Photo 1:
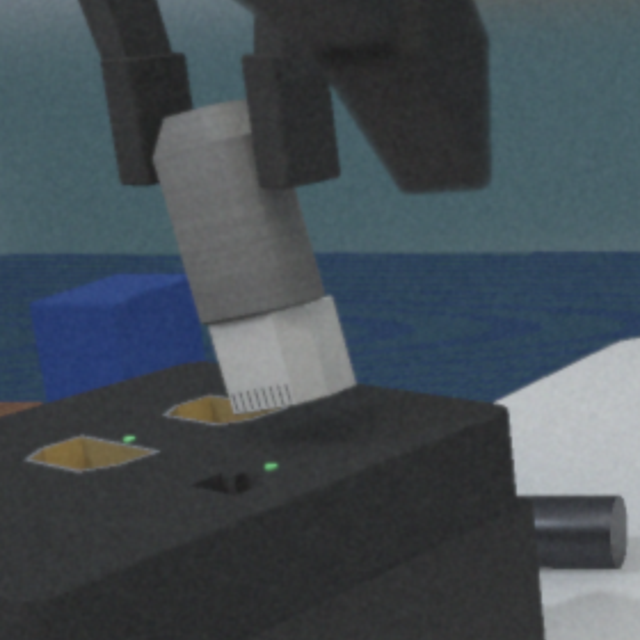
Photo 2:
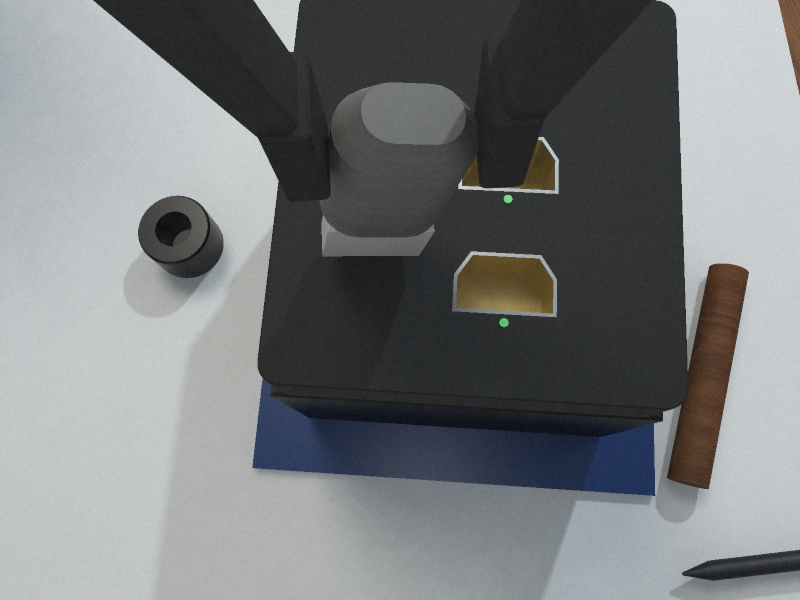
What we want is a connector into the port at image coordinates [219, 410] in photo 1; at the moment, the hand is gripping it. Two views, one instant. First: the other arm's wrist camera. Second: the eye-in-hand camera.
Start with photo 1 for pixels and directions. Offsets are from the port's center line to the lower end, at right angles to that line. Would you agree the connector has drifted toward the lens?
Yes
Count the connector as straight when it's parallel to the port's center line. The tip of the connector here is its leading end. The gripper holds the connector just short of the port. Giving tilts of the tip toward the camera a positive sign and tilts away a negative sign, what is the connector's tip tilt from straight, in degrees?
+9°
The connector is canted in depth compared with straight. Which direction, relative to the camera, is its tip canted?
Toward the camera
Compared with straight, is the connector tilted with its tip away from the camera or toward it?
It's tilted with its tip toward the camera.
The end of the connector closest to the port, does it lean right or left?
It leans right.
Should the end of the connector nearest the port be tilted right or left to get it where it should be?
left
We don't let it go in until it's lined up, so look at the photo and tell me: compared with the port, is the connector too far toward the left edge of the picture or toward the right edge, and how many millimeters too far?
Toward the right edge, 12.5 mm
